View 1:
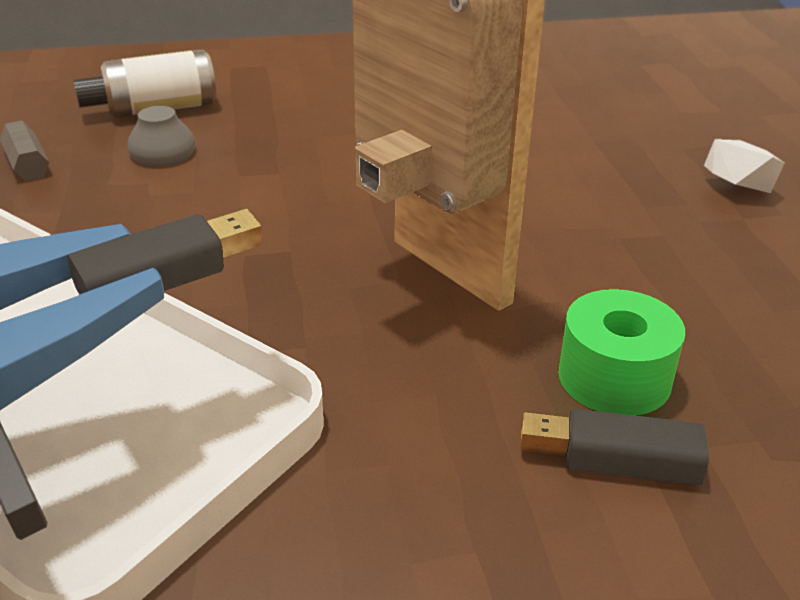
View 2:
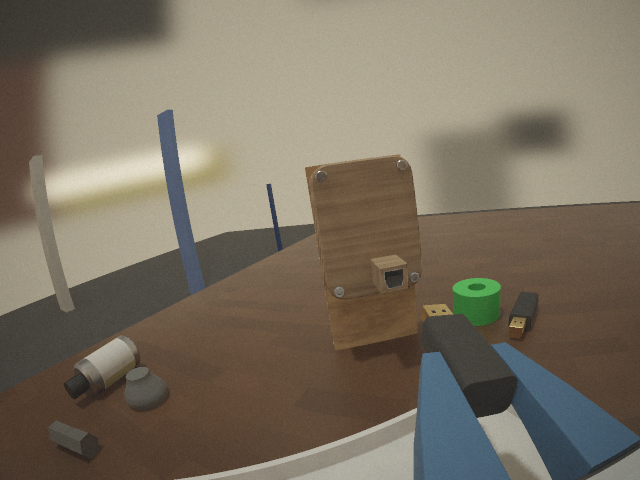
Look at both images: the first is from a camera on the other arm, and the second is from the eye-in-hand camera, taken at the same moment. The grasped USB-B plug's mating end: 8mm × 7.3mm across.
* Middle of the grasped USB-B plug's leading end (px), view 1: [255, 228]
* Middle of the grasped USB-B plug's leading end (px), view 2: [432, 314]
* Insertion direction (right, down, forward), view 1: [0.77, -0.37, 0.51]
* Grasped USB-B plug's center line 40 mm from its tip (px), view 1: [103, 277]
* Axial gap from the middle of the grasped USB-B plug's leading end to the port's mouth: 39.0 mm
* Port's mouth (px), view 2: [394, 278]
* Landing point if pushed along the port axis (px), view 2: [398, 280]
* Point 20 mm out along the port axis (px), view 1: [310, 198]
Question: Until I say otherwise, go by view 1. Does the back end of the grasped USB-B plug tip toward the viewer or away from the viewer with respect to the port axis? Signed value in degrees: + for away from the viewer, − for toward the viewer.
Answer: 5.4
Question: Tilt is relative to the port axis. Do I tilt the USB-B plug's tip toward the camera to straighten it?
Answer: No.
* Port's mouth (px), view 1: [369, 175]
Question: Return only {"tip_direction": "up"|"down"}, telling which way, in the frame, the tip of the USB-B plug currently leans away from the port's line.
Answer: {"tip_direction": "down"}
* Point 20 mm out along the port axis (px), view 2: [409, 293]
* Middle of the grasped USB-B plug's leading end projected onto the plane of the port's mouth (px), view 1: [373, 181]
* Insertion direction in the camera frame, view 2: [-0.07, -0.18, 0.98]
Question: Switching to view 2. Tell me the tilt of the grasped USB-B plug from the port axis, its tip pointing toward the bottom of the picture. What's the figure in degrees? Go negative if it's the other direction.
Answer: -1.3
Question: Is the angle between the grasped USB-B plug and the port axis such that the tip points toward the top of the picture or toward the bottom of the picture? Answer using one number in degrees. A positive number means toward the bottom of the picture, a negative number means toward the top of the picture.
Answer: -1.3
